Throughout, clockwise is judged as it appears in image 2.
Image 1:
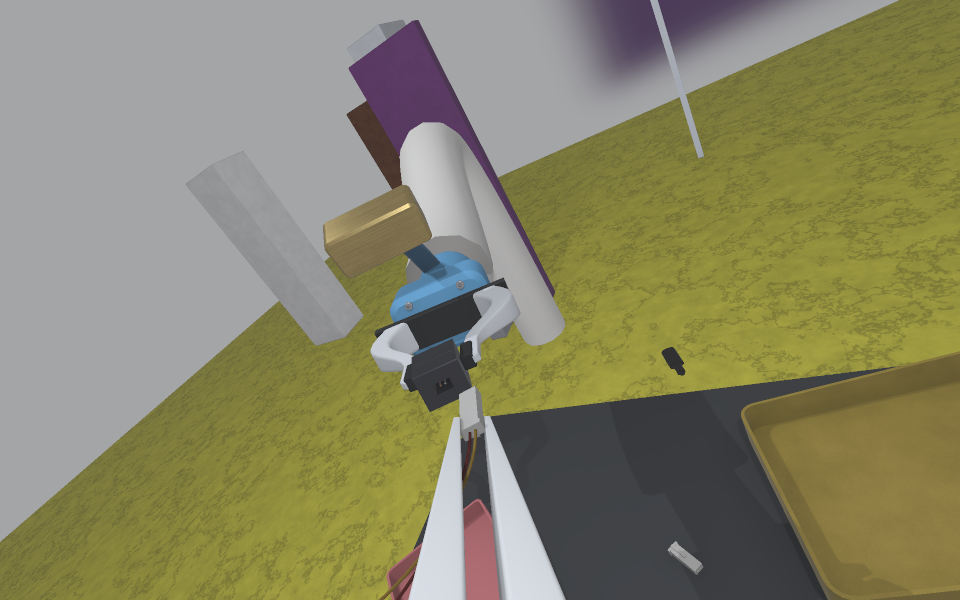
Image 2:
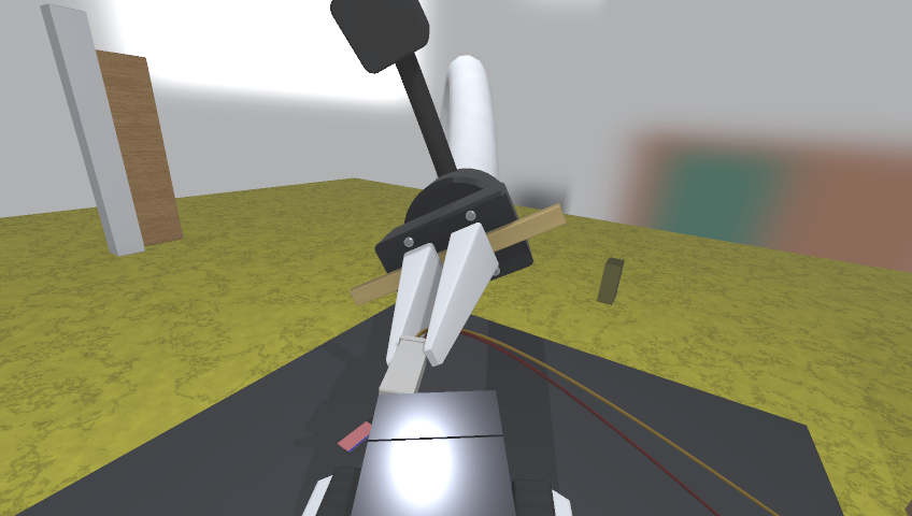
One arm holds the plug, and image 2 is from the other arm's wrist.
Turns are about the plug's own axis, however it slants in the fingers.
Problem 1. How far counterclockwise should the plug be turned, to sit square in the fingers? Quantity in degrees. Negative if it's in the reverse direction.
31

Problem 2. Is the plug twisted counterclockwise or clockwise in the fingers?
Clockwise
